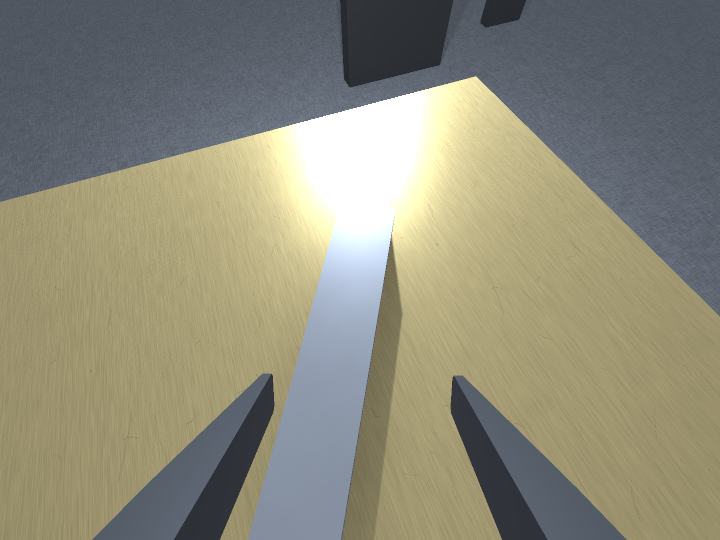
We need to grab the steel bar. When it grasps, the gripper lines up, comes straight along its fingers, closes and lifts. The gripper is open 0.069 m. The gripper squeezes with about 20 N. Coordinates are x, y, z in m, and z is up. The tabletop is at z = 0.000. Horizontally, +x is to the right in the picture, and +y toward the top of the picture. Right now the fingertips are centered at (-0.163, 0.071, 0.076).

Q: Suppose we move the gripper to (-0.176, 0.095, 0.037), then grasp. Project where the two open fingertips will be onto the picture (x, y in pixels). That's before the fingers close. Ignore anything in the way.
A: (272, 353) and (402, 354)

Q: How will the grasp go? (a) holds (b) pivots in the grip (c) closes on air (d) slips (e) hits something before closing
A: c
